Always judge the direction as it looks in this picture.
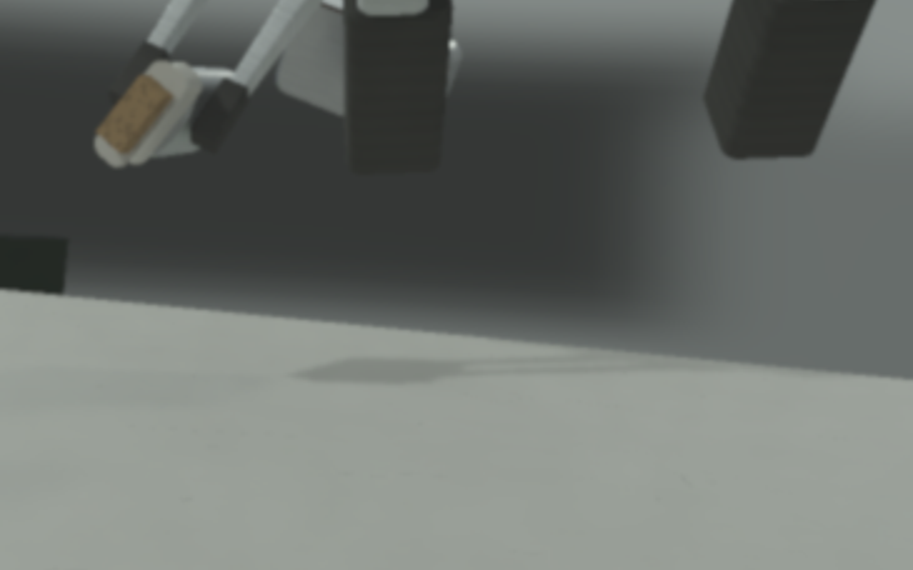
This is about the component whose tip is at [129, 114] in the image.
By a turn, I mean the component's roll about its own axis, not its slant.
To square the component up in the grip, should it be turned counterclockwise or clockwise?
counterclockwise
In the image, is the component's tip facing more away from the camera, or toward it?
toward
